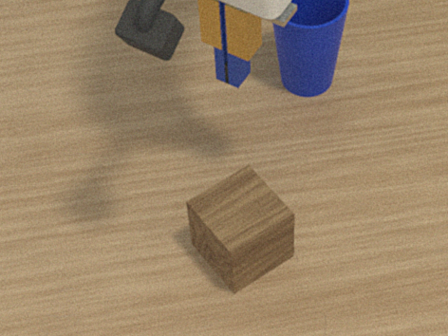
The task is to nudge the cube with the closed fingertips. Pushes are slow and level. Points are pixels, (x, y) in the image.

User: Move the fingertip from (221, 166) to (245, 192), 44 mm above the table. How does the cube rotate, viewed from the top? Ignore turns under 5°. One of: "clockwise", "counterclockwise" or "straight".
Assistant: clockwise
